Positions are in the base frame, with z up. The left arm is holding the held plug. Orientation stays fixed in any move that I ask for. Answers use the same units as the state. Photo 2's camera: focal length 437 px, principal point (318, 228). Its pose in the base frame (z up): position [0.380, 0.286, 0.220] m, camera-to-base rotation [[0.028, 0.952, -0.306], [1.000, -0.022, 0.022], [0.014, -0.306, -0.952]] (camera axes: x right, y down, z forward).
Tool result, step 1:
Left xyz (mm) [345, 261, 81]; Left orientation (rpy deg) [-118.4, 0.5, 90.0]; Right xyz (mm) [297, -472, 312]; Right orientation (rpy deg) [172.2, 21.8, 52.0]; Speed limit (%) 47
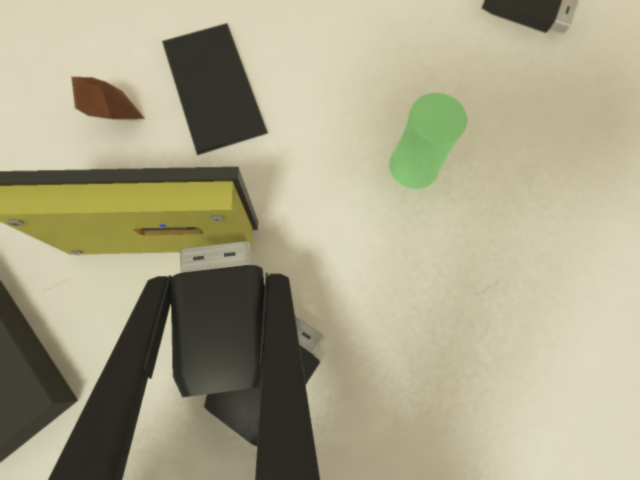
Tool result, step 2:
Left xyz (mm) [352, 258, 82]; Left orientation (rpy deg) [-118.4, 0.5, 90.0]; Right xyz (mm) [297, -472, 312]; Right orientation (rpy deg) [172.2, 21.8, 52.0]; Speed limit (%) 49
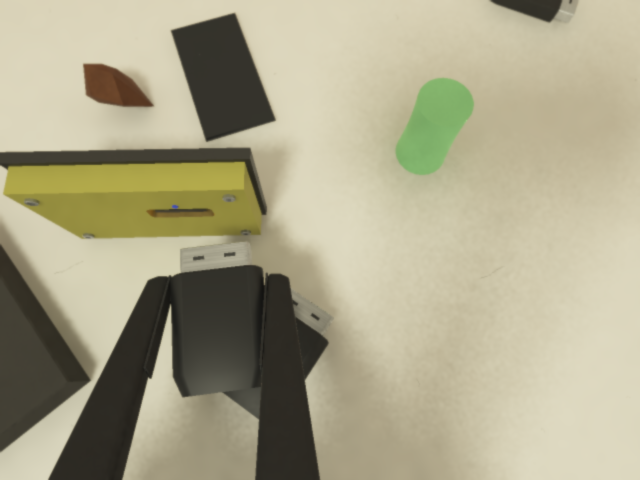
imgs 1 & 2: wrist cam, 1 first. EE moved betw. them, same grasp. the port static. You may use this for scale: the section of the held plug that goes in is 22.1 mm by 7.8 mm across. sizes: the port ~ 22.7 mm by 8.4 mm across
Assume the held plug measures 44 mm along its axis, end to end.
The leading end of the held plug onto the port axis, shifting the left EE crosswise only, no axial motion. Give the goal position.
[352, 244, 74]
